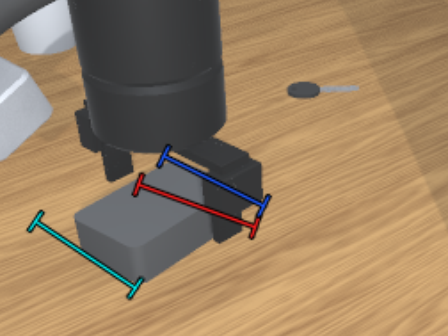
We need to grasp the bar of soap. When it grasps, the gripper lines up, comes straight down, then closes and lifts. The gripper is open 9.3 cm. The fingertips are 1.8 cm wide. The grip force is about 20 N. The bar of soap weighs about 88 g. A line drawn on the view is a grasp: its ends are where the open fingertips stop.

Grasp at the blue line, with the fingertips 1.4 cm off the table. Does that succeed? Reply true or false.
false
